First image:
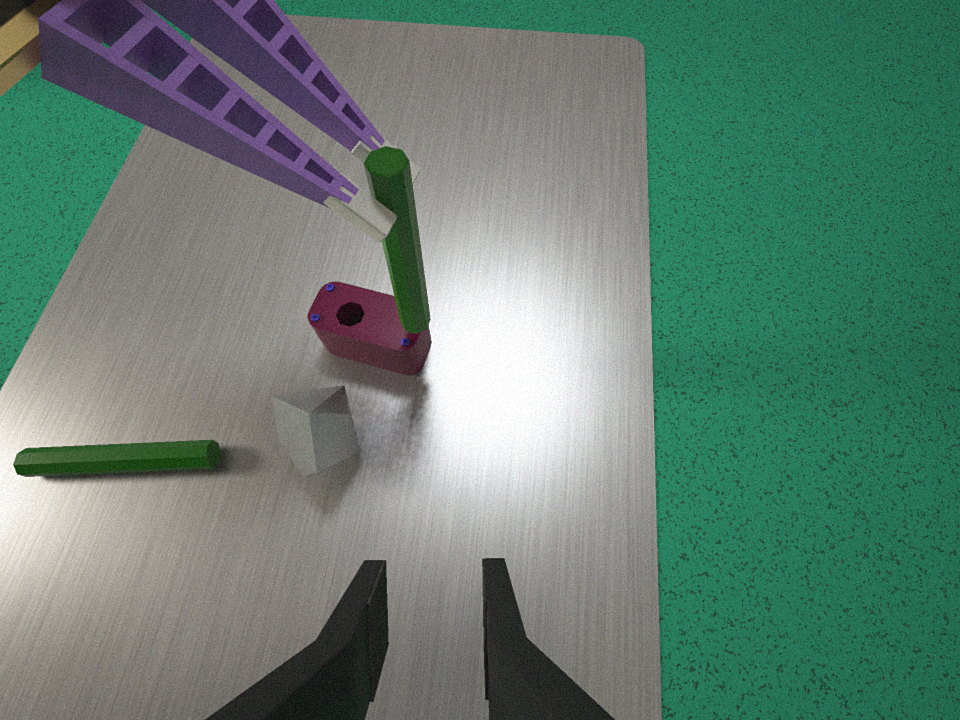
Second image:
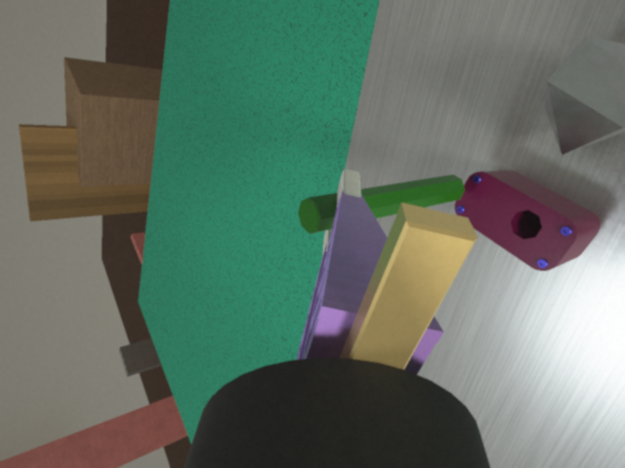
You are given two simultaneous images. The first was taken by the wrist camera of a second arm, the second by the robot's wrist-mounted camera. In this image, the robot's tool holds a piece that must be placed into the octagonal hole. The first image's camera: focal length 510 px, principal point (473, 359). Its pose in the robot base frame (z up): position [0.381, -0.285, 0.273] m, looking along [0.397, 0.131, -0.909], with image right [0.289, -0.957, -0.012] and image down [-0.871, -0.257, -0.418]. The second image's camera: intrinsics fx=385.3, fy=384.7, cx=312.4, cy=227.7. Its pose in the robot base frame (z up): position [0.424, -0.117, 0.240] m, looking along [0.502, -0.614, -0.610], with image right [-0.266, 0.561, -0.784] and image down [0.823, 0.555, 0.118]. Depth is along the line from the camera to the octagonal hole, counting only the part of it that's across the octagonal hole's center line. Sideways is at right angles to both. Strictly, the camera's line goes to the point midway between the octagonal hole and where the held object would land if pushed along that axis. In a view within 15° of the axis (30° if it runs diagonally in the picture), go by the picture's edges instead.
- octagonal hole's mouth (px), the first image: (350, 314)
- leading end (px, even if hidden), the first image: (415, 321)
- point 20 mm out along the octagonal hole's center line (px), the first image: (341, 294)
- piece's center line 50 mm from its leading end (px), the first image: (404, 257)
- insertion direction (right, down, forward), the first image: [0.01, 0.42, 0.91]
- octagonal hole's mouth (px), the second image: (525, 224)
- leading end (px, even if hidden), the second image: (453, 188)
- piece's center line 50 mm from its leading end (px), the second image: (392, 199)
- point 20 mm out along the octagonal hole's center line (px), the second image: (507, 229)
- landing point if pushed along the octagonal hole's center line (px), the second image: (464, 186)
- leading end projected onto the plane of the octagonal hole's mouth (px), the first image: (418, 332)

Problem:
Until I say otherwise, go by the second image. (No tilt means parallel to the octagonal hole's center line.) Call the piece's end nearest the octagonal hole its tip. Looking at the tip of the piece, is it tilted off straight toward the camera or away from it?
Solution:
Toward

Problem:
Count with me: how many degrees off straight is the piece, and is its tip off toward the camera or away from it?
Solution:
2 degrees, toward the camera.

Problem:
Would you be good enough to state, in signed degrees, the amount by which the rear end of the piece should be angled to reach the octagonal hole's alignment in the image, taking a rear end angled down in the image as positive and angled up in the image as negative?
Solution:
-3°

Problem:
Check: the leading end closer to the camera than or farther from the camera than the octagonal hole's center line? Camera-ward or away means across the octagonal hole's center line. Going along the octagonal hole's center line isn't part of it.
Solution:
farther

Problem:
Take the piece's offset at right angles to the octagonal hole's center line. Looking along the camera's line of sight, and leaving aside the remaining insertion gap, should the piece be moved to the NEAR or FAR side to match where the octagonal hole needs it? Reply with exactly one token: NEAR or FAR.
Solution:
NEAR
